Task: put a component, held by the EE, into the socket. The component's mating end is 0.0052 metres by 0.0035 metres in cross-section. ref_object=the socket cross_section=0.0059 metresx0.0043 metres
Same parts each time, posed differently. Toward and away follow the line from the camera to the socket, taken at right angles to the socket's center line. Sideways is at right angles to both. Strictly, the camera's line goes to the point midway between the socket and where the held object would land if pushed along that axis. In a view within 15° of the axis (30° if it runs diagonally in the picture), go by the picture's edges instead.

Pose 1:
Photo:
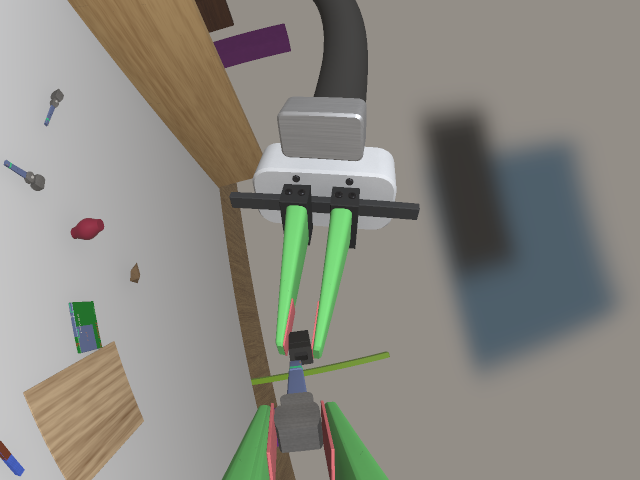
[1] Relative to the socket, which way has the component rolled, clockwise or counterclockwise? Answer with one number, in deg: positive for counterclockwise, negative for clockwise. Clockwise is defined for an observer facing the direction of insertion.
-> -1
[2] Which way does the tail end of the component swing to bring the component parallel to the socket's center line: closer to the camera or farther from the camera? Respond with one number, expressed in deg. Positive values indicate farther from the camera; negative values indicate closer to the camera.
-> 1
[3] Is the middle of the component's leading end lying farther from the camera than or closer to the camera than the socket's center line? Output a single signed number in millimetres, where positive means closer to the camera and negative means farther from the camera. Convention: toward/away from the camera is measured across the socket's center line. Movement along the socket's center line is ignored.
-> -2.3
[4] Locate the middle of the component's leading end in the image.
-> (295, 364)
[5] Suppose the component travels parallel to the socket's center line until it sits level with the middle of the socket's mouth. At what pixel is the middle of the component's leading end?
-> (295, 361)
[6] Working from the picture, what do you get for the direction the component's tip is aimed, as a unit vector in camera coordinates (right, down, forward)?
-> [-0.06, -0.03, 1.00]
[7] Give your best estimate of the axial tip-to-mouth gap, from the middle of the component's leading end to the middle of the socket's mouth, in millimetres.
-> 3.0 mm

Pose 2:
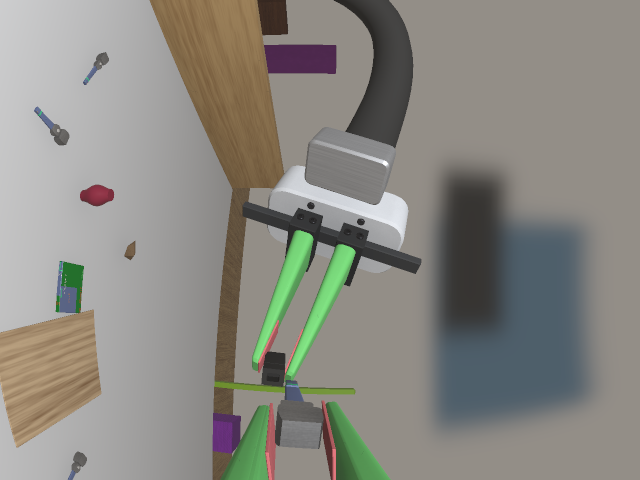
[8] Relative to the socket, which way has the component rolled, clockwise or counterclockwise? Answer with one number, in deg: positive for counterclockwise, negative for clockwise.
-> 0
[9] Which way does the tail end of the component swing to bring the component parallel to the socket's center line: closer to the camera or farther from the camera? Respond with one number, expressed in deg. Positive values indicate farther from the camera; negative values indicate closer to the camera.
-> 10
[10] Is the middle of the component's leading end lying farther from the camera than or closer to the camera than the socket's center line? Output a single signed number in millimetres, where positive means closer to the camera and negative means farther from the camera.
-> -0.7
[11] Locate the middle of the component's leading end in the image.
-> (291, 383)
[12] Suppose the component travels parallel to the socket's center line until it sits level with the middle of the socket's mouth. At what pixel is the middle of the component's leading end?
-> (291, 379)
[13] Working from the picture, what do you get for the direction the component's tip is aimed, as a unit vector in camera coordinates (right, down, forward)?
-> [-0.10, 0.16, 0.98]
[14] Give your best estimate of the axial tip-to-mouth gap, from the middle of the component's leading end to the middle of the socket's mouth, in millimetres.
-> 4.6 mm

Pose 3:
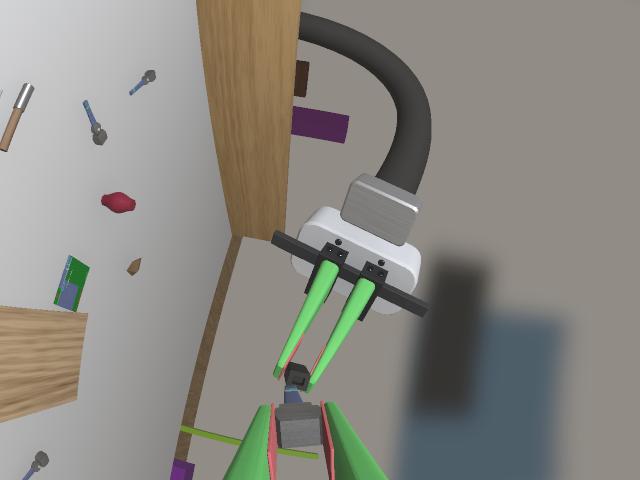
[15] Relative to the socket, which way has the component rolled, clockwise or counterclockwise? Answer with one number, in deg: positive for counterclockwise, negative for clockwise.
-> 19
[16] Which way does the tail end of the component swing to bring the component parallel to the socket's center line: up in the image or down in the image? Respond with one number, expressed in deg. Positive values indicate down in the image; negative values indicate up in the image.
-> 2
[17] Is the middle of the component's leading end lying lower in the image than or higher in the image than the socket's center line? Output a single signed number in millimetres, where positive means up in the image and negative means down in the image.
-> -1.2
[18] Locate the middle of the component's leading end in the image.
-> (290, 388)
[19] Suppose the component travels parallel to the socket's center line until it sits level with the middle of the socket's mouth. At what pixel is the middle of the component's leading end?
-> (289, 383)
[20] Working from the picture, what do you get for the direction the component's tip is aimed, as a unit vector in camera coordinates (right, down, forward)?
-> [-0.11, 0.21, 0.97]
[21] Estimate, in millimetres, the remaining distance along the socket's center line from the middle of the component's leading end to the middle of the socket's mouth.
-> Unclear from nearly end-on: roughly 4 to 22 mm. A side view would settle it.

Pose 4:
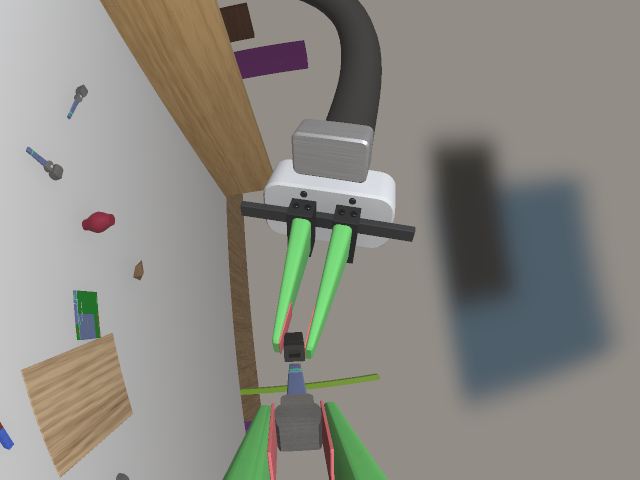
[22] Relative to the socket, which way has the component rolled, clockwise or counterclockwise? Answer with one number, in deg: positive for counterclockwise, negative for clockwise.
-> 0
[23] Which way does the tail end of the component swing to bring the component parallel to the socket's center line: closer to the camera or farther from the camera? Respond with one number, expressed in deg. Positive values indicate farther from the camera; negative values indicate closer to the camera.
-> 0
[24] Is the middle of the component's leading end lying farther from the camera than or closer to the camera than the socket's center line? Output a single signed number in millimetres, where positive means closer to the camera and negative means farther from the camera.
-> 0.0
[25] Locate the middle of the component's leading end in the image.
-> (295, 367)
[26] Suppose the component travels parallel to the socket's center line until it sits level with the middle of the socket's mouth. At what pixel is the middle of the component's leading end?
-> (294, 353)
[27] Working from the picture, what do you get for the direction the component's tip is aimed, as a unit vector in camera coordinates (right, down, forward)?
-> [-0.07, 0.00, 1.00]
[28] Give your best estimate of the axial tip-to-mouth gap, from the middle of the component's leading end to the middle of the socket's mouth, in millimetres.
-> 17.8 mm

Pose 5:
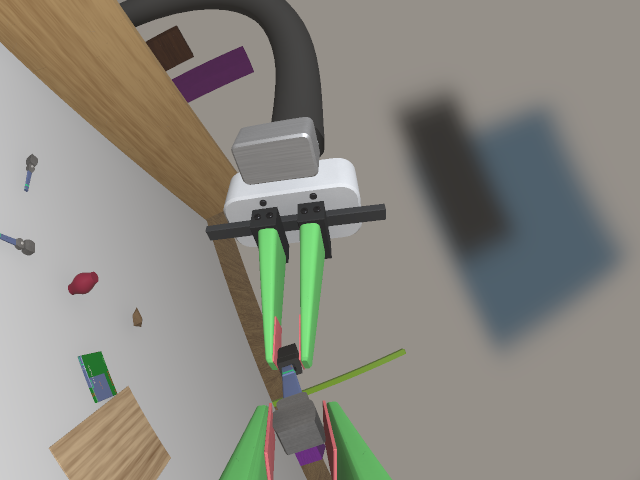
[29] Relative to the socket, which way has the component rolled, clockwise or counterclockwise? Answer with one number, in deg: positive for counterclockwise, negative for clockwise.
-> 1
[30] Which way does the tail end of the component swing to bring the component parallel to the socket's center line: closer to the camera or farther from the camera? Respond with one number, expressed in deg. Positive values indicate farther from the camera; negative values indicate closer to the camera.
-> 1
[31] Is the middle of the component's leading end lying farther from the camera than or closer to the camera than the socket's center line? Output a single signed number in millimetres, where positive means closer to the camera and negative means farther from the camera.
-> 4.1
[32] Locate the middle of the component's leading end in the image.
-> (288, 369)
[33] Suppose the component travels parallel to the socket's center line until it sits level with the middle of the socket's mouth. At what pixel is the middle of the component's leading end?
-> (287, 360)
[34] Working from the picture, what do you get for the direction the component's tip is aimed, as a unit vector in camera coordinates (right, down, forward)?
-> [-0.13, 0.02, 0.99]
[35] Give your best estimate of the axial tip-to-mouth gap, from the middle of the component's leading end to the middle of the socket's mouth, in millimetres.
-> 10.9 mm

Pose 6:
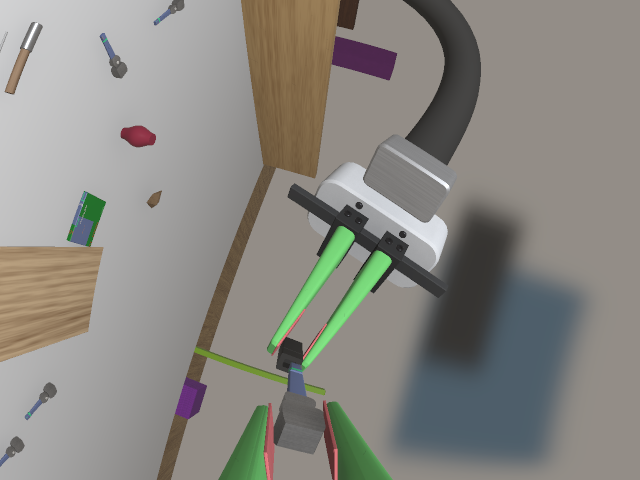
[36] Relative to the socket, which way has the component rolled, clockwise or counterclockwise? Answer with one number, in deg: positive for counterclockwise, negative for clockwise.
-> 3
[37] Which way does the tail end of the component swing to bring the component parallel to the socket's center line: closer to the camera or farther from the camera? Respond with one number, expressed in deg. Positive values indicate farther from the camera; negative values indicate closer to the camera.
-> 2
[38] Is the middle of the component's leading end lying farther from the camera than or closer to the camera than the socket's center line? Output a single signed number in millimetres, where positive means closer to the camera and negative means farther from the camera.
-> 0.6
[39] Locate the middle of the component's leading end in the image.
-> (295, 367)
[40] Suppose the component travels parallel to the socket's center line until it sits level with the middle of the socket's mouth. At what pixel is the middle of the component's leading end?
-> (295, 363)
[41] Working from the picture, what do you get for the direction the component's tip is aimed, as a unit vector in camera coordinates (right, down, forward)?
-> [-0.07, 0.00, 1.00]
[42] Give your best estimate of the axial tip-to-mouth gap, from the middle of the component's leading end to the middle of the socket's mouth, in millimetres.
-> 3.9 mm

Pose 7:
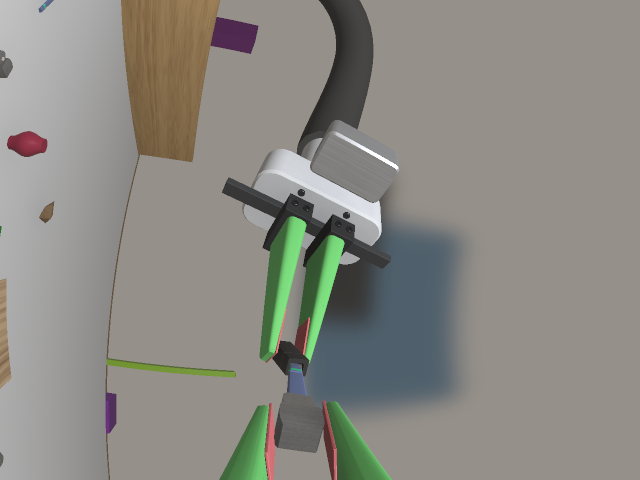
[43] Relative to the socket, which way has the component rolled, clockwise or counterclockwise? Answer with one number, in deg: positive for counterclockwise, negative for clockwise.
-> 2
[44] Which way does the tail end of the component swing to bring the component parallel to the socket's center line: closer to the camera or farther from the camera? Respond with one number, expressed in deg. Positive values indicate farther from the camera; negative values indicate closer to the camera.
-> 16
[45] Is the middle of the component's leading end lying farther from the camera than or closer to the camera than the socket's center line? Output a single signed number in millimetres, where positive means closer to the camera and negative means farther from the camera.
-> 2.2
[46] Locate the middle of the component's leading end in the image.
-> (295, 367)
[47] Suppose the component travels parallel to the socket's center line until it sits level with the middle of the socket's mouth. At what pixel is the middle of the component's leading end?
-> (293, 365)
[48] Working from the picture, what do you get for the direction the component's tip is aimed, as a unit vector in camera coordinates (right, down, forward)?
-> [-0.07, 0.00, 1.00]
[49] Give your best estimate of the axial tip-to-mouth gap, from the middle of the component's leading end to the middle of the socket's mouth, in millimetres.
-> 1.7 mm

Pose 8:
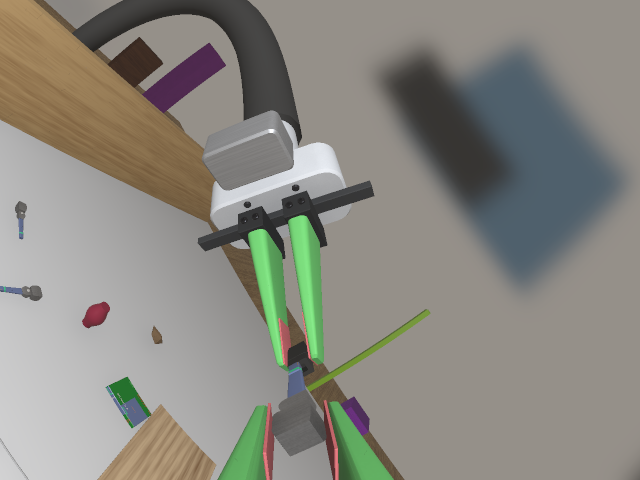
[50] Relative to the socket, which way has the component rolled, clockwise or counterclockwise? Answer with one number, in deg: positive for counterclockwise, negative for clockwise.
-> -1
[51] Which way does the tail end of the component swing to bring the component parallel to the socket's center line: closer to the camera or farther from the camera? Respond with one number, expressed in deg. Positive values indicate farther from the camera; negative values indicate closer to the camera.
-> 2
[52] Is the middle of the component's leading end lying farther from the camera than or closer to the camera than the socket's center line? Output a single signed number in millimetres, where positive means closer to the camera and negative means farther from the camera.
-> 5.9
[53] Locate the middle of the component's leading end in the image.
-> (295, 366)
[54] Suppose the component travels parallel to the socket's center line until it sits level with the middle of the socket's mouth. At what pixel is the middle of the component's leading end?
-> (294, 358)
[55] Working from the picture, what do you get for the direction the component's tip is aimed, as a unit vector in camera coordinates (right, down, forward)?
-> [-0.07, 0.00, 1.00]
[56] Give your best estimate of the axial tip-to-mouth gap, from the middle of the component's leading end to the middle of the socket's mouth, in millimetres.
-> 9.9 mm
